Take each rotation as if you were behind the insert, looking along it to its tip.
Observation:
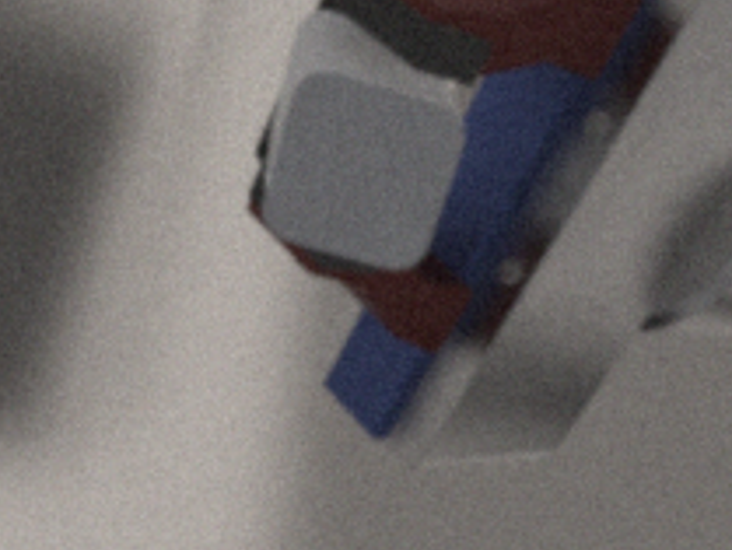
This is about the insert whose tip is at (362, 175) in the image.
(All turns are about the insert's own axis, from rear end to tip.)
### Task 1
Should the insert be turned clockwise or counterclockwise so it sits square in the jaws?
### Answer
counterclockwise

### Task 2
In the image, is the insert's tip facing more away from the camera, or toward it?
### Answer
toward

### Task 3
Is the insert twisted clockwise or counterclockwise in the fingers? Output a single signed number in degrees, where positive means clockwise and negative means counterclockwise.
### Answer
9
